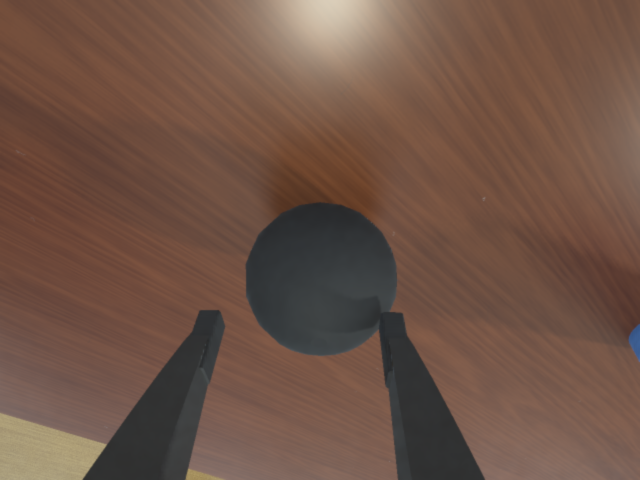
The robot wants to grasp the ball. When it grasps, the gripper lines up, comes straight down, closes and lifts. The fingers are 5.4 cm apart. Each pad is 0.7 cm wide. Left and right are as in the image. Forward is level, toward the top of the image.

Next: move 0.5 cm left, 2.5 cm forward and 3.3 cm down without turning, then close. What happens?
A finger hits the ball on the way in.
